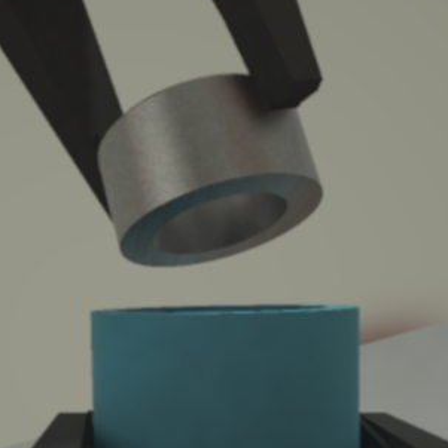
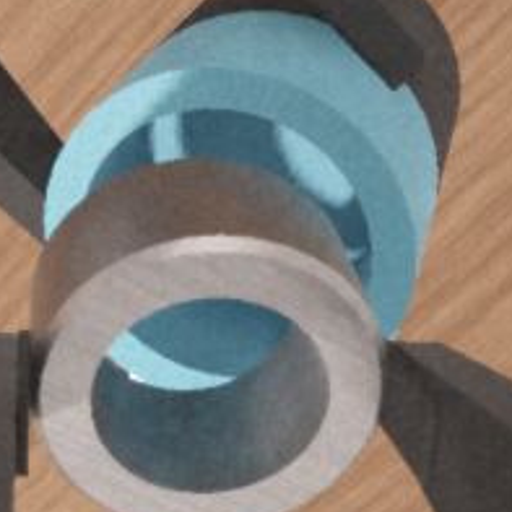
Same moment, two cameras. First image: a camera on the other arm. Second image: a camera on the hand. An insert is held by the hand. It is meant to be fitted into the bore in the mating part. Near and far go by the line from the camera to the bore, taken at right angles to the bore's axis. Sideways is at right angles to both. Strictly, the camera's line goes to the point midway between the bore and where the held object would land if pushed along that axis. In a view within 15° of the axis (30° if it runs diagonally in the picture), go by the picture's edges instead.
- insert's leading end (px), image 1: (220, 225)
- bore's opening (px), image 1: (221, 308)
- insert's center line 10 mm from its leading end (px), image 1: (204, 169)
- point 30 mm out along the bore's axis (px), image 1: (218, 115)
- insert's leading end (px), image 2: (189, 302)
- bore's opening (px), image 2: (220, 249)
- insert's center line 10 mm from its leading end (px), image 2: (201, 358)
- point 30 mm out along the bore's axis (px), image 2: (139, 388)
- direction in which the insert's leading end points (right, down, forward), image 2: [0.01, -0.47, 0.88]
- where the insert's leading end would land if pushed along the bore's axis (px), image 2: (220, 249)
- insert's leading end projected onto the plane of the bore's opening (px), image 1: (221, 308)

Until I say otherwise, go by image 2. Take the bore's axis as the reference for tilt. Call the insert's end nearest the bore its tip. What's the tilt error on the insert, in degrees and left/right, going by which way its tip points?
21° left

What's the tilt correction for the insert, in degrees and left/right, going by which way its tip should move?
21° right
